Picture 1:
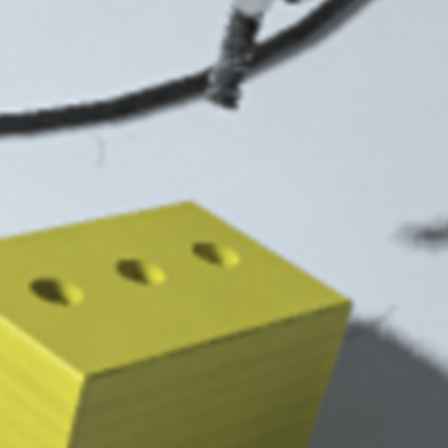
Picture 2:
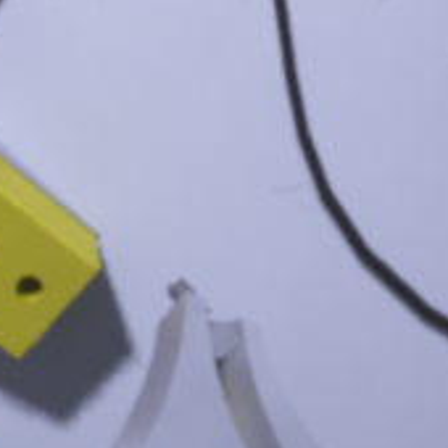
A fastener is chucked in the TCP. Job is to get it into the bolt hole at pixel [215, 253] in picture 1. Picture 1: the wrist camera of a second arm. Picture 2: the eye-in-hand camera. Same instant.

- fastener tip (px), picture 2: (177, 288)
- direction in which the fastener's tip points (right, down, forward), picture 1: [-0.27, 0.89, 0.37]
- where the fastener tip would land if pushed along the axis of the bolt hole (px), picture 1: (207, 157)
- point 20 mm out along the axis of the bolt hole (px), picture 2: (24, 329)
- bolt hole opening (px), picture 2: (29, 288)
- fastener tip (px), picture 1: (220, 105)
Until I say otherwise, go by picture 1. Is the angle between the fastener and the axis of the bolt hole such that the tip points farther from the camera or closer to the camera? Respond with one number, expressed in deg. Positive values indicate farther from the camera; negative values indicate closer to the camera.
-8
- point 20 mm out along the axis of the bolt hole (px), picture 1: (256, 105)
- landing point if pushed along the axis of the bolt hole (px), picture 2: (172, 274)
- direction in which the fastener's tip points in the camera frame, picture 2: [-0.29, -0.27, 0.92]
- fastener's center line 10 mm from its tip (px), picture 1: (241, 34)
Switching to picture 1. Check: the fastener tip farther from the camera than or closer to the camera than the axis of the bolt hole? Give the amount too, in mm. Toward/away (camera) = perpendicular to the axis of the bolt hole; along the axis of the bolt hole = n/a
farther, 31.1 mm
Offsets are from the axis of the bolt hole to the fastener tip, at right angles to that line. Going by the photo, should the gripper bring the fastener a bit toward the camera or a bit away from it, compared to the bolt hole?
A bit toward the camera, 31.1 mm.
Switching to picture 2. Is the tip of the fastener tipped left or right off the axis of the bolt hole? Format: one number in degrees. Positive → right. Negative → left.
-8
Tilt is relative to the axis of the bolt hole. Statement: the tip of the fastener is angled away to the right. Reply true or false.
false
